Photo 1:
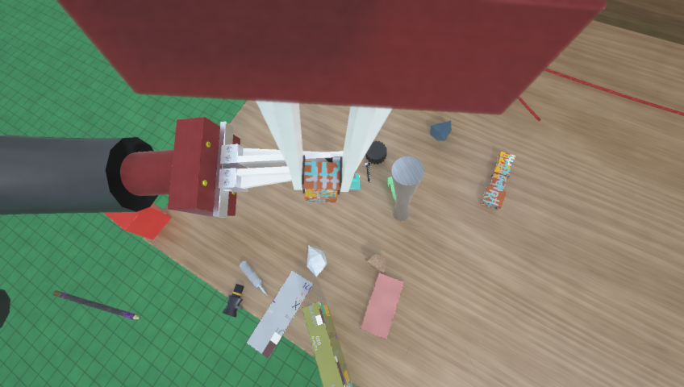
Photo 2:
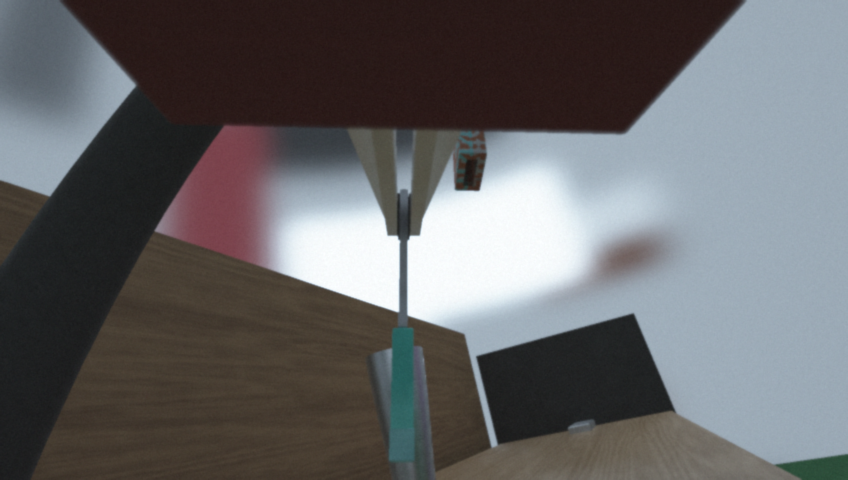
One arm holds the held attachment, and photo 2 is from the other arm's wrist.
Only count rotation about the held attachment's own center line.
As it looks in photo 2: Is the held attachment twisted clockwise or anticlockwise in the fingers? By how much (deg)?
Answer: 0°
